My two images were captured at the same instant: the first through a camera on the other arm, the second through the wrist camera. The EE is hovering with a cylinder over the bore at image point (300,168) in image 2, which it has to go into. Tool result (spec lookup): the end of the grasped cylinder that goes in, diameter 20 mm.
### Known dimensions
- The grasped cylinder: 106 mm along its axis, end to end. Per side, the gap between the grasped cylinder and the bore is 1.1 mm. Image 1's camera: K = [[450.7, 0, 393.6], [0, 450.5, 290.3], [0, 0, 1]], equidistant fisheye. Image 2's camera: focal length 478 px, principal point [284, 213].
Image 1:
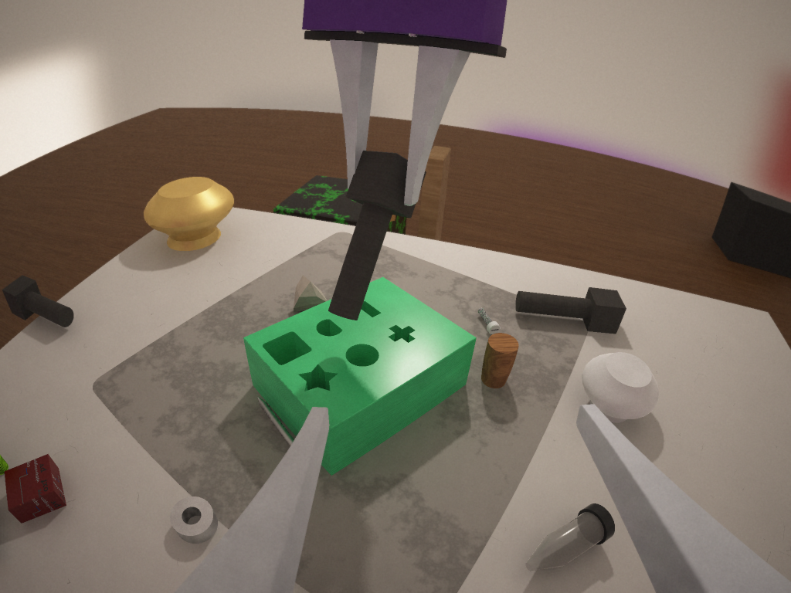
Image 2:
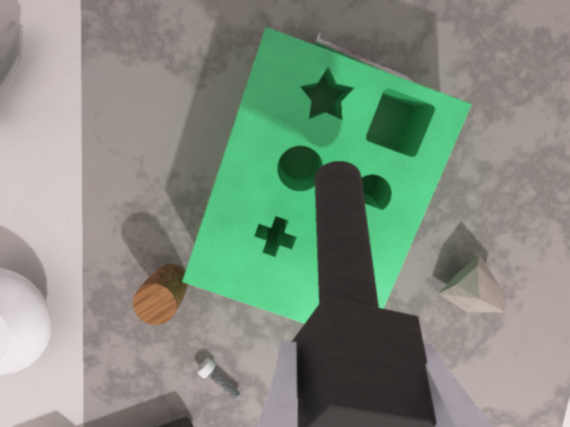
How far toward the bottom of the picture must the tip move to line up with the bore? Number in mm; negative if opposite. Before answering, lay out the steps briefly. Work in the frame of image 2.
Tip at [337, 178], bore at [300, 168]
Gap along the axis ≈ 26.2 mm
Pushed straight in, it lands at [332, 170]
Its miss has a component of 2.2 px toward the bottom of the picture
Scale that way ≈ 2.06 px/mm
Offset = 2.2 / 2.06 = 1.1 mm
Answer: -1.1
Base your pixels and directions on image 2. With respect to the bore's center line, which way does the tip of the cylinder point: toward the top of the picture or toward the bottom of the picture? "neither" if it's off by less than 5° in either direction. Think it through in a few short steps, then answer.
Tip at [337, 178]
50 mm back along its center line: [345, 272]
If it were straight, that would be at [351, 200]
The difference has a component of 79.0 px toward the bottom of the picture
At about 2.82 px/mm, that's 79.0 / 2.82 = 28.0 mm
Its back end leans asin(28.0 / 50) = 34° that way, so its tip points toward the top of the picture
Answer: Up
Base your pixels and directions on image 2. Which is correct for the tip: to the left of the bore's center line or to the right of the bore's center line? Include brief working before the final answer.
Tip at [337, 178], bore at [300, 168]
Gap along the axis ≈ 26.2 mm
Pushed straight in, it lands at [332, 170]
Its miss has a component of 32.7 px to the right
Scale that way ≈ 2.07 px/mm
Offset = 32.7 / 2.07 = 15.8 mm
Answer: Right
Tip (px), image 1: [342, 315]
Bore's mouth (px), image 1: [362, 354]
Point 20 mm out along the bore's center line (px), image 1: [362, 331]
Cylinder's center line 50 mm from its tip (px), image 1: [367, 241]
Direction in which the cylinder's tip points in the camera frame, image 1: [-0.31, 0.95, 0.05]
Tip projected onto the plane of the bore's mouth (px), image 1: [343, 345]
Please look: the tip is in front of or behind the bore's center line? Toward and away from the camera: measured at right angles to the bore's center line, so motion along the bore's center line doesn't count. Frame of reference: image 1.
Behind
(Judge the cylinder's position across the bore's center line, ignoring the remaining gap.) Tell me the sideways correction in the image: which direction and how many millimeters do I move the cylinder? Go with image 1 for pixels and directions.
Right, 12.8 mm
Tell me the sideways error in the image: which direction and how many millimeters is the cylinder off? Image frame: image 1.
Left, 12.8 mm
